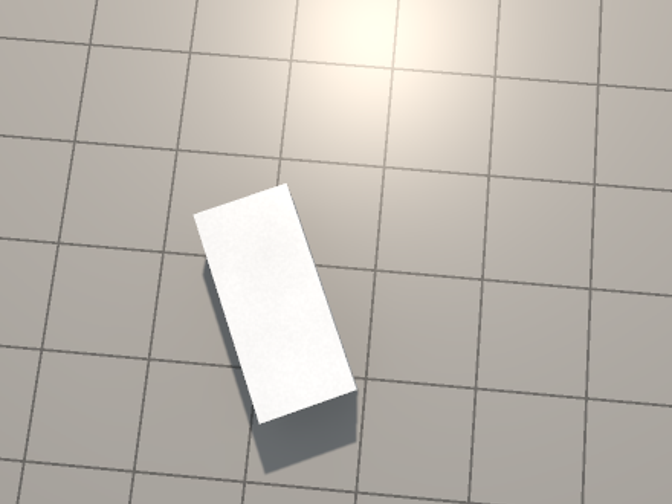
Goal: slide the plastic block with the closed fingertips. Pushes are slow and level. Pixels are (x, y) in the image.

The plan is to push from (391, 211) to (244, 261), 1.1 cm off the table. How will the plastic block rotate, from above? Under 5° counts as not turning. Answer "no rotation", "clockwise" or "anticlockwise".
anticlockwise

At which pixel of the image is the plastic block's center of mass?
(278, 304)

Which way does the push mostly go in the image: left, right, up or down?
left
